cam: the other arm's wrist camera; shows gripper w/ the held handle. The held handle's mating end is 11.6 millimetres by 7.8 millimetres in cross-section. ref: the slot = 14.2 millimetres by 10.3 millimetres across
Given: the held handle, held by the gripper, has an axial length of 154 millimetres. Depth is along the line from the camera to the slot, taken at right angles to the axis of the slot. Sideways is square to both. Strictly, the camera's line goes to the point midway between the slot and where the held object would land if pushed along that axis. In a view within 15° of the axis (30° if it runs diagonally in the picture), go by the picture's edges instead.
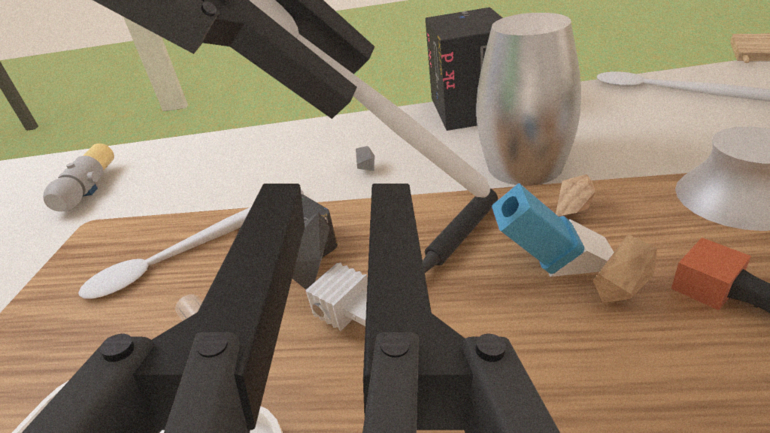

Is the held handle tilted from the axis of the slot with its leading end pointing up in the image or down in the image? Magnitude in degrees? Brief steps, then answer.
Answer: Leading end at (486, 191)
50 mm back along its center line: (411, 131)
If it were straight, that would be at (411, 131)
The difference has a component of 0.0 px down in the image
At about 2.23 px/mm, that's 0.0 / 2.23 = 0.0 mm
Its back end leans asin(0.0 / 50) = 0° that way
So: 0°
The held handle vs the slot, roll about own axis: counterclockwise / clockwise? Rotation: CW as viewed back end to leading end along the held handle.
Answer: clockwise
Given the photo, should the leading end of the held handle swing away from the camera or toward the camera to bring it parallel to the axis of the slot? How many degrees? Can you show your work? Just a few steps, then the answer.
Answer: If it were straight, the held handle would be seen about 60° from end-on
It's seen about 60° from end-on
Its back end leans 60 - 60 = 0°
So: 0°
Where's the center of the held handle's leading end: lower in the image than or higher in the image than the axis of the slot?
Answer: lower
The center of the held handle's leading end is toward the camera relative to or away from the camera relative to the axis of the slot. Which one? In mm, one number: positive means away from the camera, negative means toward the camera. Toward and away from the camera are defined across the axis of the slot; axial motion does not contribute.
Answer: -4.9
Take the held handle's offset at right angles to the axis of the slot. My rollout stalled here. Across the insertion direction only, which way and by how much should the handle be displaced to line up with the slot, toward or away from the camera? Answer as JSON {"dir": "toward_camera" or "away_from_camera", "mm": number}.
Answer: {"dir": "away_from_camera", "mm": 4.9}
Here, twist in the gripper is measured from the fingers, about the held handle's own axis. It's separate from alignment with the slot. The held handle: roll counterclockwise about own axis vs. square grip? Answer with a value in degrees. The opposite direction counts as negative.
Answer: +7
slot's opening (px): (509, 206)
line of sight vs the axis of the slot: 57°
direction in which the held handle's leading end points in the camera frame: [0.76, 0.53, 0.39]
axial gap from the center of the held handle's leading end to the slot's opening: 19.3 mm
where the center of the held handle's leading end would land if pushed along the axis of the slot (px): (512, 212)
